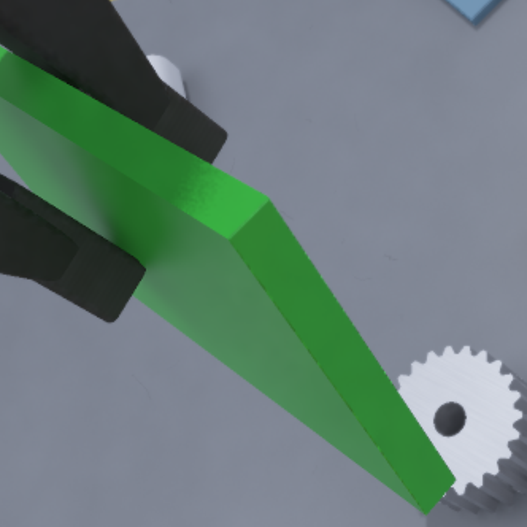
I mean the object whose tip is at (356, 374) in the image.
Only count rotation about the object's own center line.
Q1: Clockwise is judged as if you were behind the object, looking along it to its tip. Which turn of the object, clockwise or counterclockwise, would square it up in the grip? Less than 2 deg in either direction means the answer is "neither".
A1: Clockwise

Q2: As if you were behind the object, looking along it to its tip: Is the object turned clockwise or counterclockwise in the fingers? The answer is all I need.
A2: Counterclockwise

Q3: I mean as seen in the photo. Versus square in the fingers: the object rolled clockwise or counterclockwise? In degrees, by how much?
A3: Clockwise, 15 deg

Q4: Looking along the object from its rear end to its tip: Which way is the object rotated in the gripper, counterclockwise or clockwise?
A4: Counterclockwise
